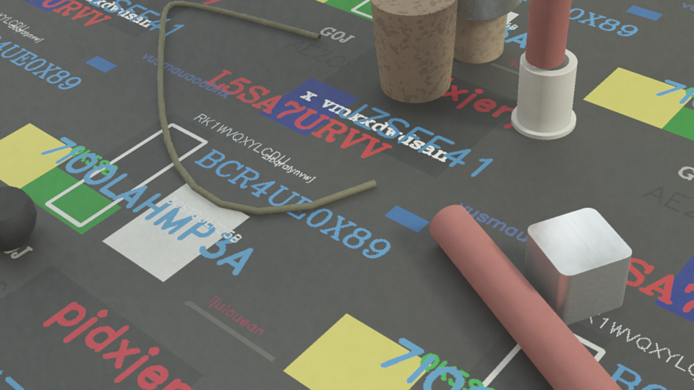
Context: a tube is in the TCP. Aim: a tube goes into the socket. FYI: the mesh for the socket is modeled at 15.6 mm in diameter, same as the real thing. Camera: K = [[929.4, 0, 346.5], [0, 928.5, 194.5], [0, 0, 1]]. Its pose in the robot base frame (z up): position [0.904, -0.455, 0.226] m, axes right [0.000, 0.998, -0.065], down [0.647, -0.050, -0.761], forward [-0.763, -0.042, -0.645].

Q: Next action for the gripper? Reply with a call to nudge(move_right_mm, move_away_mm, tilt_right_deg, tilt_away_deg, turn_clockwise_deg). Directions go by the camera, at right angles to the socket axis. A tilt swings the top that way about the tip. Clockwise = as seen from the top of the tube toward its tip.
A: nudge(1.6, 2.0, -1, 7, 0)
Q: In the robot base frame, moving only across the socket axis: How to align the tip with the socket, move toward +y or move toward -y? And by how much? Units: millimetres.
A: +y, 2.0 mm
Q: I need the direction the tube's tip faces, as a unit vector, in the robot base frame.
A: [-0.12, 0.01, -0.99]
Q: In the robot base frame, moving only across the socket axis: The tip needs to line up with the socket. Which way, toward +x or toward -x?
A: -x
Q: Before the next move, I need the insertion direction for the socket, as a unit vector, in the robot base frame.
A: [0.00, 0.00, -1.00]
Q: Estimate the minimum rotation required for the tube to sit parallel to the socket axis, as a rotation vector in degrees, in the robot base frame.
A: [-1, -7, 0]
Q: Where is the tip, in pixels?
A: (544, 56)
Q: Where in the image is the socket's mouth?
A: (548, 59)
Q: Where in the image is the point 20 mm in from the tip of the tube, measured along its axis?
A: (549, 13)
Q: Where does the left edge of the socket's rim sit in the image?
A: (528, 58)
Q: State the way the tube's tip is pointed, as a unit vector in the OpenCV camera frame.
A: [0.07, 0.68, 0.73]
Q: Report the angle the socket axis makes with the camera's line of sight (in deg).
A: 58°
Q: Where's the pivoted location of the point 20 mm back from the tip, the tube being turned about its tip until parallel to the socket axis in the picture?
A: (548, 9)
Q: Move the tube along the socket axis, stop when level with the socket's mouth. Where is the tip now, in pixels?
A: (544, 62)
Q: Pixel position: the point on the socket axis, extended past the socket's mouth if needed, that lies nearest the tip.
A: (549, 53)
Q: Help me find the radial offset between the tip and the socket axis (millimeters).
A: 2.5 mm
